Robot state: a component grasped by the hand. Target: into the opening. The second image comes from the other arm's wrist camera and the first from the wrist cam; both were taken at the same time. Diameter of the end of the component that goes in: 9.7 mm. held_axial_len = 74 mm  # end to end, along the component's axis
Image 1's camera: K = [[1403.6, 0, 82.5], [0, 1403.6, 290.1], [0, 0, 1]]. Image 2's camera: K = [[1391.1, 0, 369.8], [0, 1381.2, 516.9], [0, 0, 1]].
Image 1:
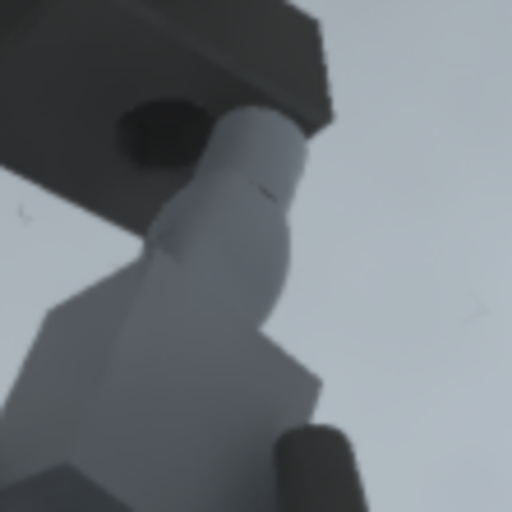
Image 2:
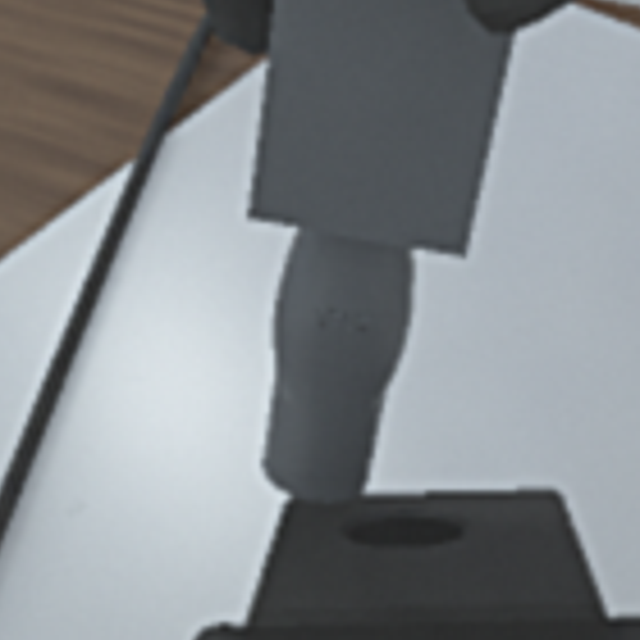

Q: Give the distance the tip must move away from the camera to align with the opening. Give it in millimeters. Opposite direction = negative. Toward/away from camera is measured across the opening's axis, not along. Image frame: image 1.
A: 2
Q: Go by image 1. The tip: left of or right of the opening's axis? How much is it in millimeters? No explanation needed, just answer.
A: Right, 9 mm
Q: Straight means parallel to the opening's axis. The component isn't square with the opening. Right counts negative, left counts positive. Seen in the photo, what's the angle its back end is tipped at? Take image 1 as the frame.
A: 19.5°
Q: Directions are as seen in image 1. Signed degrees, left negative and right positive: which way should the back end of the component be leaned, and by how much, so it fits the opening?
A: +19.5°
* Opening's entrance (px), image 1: (167, 139)
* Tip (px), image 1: (261, 142)
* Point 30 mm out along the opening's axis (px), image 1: (178, 381)
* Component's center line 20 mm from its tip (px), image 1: (202, 293)
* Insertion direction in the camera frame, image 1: [0.00, -0.78, 0.62]
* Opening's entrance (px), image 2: (405, 527)
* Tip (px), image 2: (314, 474)
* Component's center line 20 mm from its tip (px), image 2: (351, 266)
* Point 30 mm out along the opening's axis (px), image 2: (395, 169)
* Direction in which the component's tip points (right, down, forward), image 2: [-0.17, 0.83, 0.53]
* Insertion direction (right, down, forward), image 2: [0.03, 0.96, 0.29]
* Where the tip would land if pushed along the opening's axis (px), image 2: (316, 512)
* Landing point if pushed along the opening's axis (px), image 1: (258, 116)
